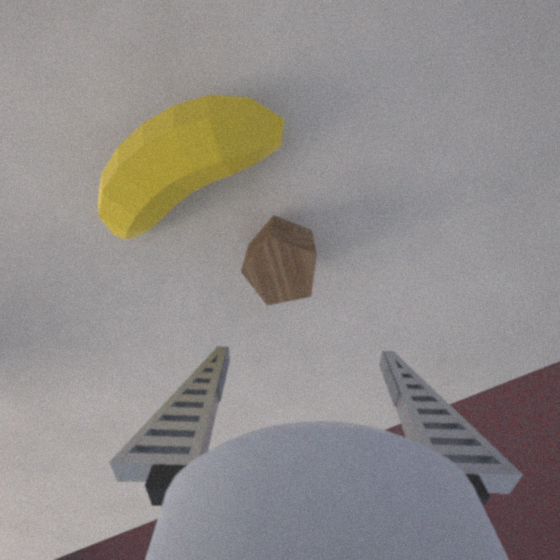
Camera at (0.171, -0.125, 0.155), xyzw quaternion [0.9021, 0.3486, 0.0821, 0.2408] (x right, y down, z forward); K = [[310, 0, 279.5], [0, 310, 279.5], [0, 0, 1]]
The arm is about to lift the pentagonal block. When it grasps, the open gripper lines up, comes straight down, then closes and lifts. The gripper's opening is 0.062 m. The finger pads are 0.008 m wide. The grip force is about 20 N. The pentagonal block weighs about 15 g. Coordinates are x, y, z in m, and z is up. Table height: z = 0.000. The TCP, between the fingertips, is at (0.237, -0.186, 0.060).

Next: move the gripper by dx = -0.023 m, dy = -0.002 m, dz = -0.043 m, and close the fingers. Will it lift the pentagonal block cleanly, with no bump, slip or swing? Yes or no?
Yes

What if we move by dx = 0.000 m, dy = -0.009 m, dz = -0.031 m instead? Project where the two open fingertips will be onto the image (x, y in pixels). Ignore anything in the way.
(229, 320) and (350, 323)
